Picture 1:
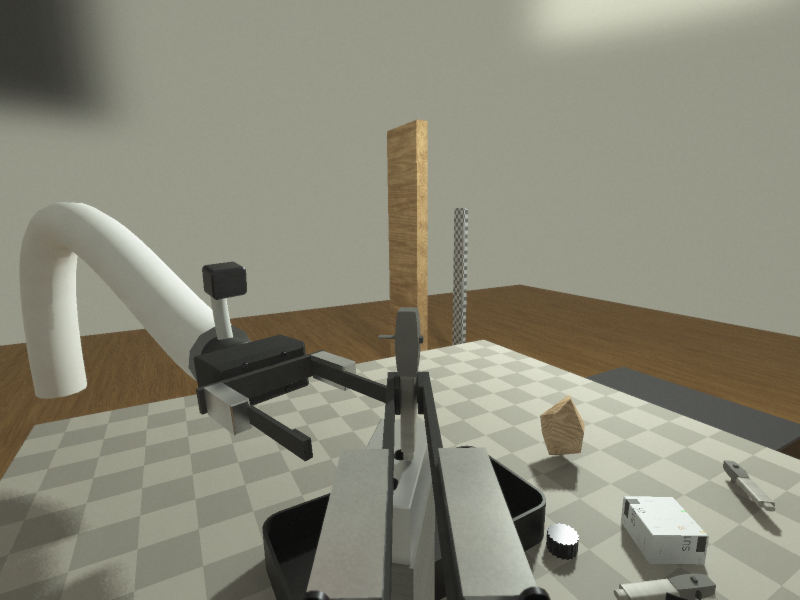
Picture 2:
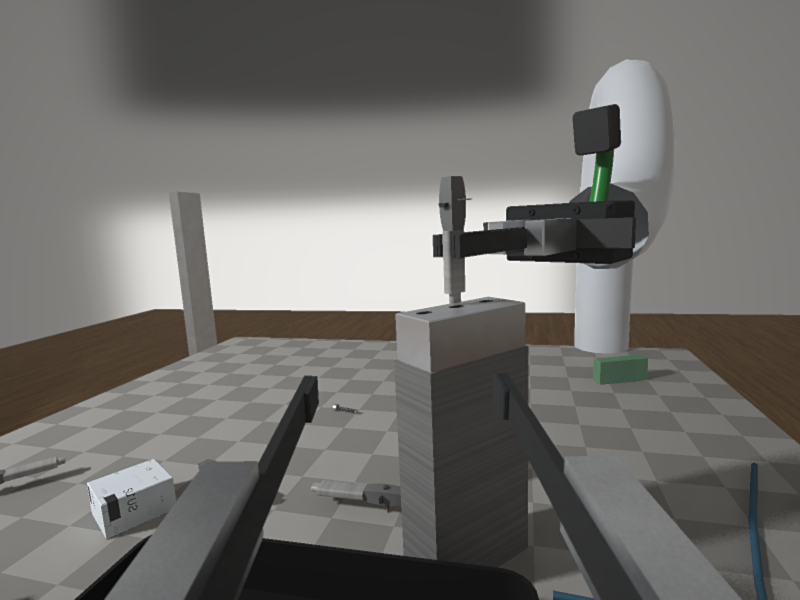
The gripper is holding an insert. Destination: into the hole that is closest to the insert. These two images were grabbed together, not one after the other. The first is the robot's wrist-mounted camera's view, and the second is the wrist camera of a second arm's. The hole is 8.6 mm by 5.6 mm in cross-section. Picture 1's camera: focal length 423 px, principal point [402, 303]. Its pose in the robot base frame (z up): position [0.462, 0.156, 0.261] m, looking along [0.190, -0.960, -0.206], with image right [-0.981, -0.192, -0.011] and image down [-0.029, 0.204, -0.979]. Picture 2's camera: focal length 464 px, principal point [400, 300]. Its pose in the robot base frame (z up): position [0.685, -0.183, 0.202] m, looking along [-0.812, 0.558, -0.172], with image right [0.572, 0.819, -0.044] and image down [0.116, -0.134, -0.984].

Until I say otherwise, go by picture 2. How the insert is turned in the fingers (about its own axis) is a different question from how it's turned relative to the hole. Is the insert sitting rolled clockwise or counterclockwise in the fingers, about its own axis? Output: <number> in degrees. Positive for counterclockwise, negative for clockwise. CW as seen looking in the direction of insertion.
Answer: -9
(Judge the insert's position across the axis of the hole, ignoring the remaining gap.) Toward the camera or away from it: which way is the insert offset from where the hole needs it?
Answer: Away
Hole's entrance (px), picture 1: [400, 454]
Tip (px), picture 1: [409, 456]
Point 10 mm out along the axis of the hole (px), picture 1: [400, 434]
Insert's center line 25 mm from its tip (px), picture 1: [408, 404]
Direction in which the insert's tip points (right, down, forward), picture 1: [0.01, 0.98, 0.20]
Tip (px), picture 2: [455, 302]
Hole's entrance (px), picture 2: [456, 306]
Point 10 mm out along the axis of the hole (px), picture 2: [456, 288]
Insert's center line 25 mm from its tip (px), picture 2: [454, 257]
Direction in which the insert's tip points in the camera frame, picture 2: [0.05, 0.98, 0.17]
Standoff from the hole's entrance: 1 mm
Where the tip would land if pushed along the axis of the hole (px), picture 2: [455, 304]
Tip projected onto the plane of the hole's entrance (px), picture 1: [409, 459]
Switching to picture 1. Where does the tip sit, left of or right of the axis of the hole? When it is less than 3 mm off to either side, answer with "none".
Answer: Right
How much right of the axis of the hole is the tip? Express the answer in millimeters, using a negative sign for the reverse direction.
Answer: +4
